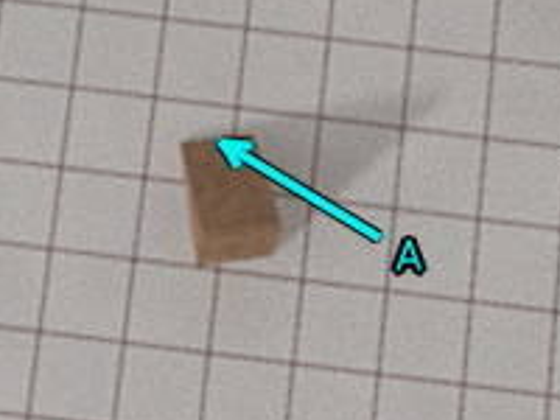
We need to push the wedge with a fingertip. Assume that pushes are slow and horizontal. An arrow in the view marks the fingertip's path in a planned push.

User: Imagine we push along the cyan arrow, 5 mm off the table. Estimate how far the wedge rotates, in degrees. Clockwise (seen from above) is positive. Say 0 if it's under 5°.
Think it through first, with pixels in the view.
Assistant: The push goes from (376, 236) to (223, 143).
In the view, it goes mostly left.
The center of mass is at (230, 207). Projected to the push's height, it's at (228, 214).
The push's line passes above the center of mass.
Pushing left, above the center of mass, turns it counterclockwise.
Answer: -40
